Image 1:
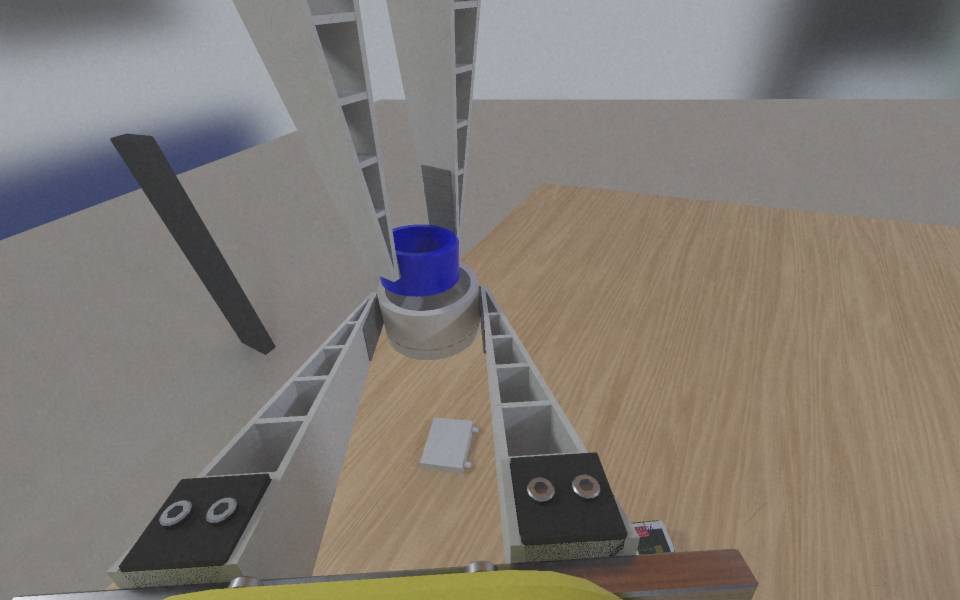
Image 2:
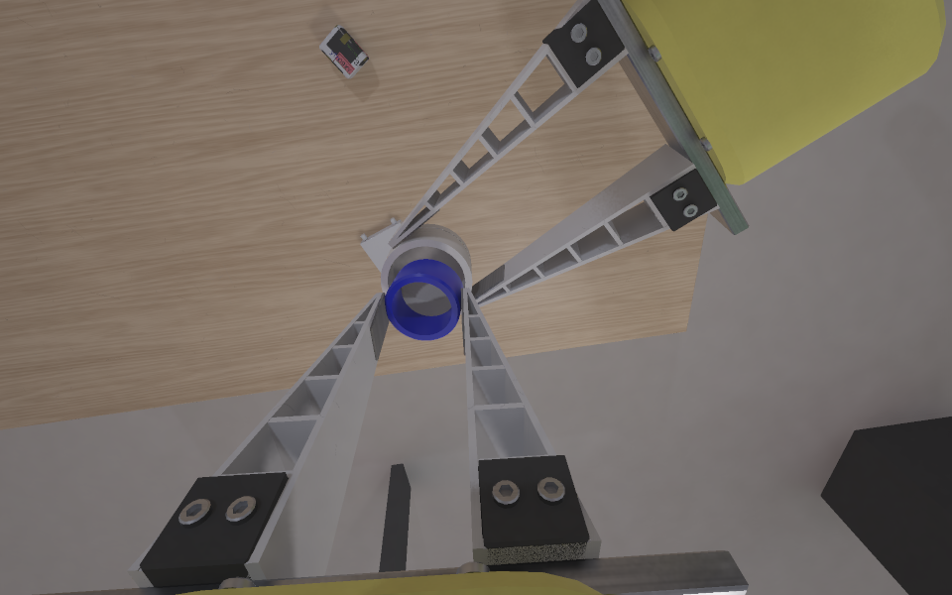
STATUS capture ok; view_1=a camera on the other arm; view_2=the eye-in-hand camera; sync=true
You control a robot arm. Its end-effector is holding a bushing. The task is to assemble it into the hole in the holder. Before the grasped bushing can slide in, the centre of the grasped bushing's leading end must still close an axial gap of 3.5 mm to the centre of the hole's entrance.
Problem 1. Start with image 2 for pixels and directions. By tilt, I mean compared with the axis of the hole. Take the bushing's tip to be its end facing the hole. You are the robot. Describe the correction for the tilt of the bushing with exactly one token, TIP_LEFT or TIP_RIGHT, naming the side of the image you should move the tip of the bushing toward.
TIP_LEFT

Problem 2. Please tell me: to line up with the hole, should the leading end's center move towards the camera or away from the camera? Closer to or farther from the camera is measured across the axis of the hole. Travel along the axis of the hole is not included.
towards
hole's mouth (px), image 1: (427, 284)
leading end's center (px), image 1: (420, 276)
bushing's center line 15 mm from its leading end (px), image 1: (418, 242)
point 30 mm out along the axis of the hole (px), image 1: (418, 217)
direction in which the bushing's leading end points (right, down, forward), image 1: [-0.02, 0.85, 0.53]
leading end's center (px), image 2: (428, 291)
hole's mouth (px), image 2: (426, 283)
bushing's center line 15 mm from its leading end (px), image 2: (422, 307)
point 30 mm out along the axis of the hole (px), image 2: (420, 315)
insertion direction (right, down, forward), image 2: [-0.02, -0.45, 0.89]
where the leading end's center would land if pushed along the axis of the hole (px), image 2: (429, 288)
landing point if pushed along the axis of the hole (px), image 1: (421, 283)

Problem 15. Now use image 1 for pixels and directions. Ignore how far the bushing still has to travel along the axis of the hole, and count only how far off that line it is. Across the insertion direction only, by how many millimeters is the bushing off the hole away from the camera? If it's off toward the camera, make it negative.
+1 mm

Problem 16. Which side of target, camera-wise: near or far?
Far.
